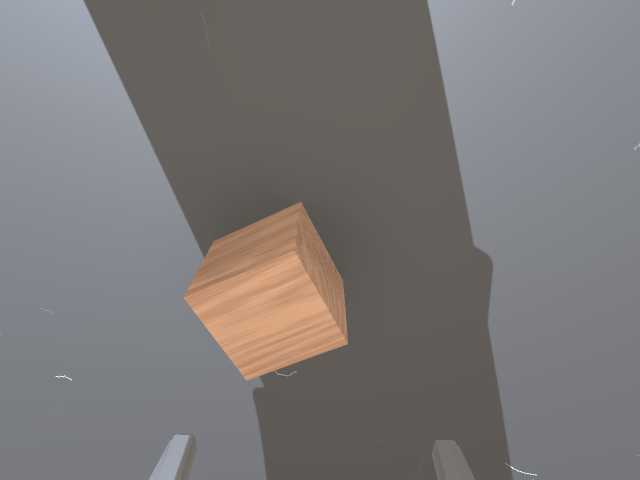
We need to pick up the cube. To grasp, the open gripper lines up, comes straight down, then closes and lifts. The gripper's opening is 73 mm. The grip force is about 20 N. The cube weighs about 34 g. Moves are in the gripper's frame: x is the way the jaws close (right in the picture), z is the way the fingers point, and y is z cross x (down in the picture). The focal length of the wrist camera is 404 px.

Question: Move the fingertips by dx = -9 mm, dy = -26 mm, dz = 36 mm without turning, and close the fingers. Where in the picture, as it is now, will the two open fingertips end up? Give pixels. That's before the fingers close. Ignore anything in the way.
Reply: [191, 304] and [394, 309]

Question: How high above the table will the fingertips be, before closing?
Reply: 23 mm

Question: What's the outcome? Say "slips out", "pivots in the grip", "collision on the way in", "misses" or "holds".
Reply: holds

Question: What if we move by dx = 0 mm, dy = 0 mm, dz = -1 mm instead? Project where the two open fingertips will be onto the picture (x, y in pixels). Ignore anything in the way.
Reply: [195, 445] and [433, 450]

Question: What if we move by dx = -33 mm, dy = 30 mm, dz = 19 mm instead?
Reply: [135, 447] and [324, 451]

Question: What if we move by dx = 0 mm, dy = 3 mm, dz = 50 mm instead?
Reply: [230, 339] and [403, 343]

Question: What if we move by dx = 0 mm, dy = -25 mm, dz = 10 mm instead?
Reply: [196, 358] and [436, 363]

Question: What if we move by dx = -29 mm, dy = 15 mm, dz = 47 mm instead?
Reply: [164, 365] and [334, 368]

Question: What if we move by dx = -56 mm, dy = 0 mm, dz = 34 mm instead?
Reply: [74, 359] and [265, 363]
